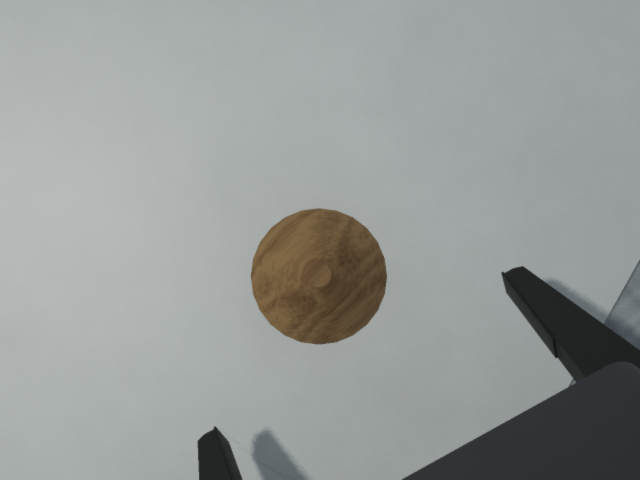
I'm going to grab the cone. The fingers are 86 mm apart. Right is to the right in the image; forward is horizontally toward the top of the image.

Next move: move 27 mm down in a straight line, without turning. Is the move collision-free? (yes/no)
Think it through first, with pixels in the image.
Path of the gripper's tip: (363, 357) to (358, 350)
Height above the table: 25 mm to -3 mm
After 21 mm, a finger hits the table at (490, 291).
Answer: no
